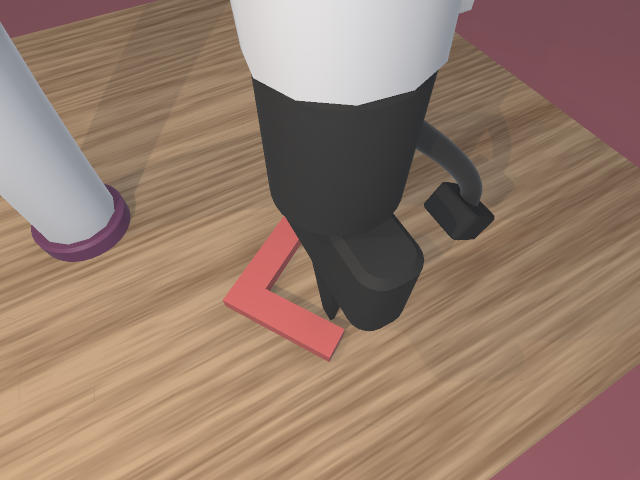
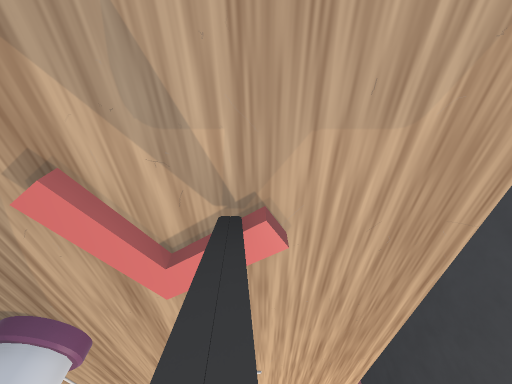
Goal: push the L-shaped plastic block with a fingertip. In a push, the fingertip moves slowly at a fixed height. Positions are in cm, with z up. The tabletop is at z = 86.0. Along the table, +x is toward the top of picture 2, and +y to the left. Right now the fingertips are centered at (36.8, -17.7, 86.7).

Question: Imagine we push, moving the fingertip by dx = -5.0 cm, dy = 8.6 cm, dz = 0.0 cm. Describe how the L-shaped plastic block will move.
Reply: It slides along with almost no turn.

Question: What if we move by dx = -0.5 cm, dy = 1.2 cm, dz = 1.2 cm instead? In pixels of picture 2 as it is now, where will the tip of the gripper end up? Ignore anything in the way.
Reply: (208, 238)

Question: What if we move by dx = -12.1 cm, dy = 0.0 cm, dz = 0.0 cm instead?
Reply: (239, 316)

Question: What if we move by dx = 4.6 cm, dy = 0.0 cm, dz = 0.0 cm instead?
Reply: (224, 146)
